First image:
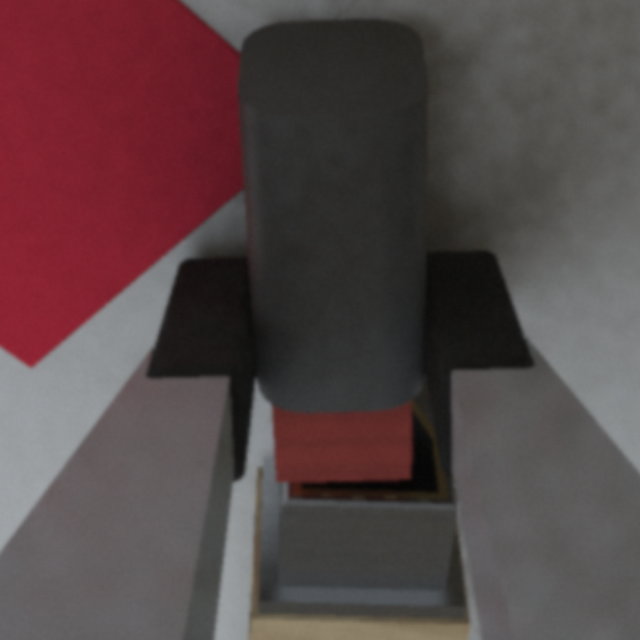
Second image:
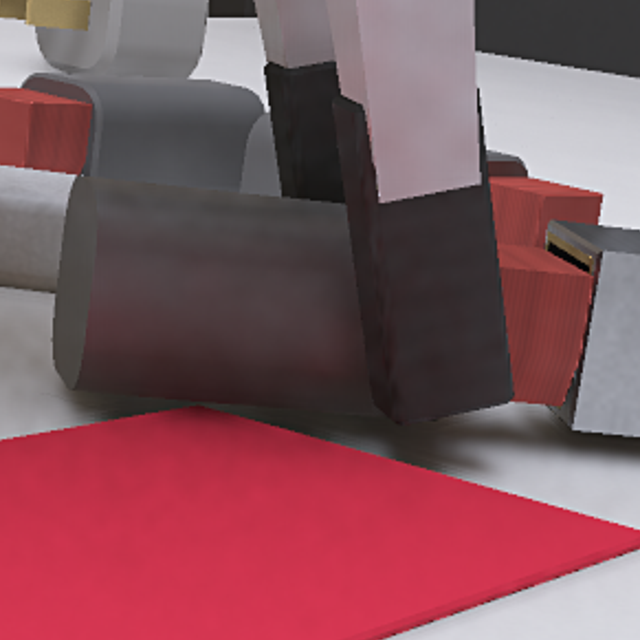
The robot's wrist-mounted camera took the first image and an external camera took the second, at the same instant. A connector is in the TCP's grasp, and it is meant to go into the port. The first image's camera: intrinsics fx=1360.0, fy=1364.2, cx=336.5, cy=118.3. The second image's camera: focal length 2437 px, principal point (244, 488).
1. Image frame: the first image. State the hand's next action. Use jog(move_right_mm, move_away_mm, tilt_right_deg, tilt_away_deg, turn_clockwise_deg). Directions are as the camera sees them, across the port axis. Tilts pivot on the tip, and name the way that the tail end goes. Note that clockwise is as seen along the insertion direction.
jog(2.8, 0.1, 5, 1, 0)
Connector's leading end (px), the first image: (342, 439)
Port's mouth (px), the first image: (367, 446)
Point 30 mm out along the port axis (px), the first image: (392, 216)
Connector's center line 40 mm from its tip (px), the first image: (333, 116)
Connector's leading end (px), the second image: (557, 328)
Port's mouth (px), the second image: (557, 321)
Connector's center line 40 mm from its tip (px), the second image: (135, 287)
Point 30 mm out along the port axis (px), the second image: (243, 285)
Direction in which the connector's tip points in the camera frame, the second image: [0.97, 0.07, 0.25]
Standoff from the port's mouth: 0.7 mm
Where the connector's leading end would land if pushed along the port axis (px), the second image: (565, 329)
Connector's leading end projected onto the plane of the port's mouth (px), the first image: (341, 444)
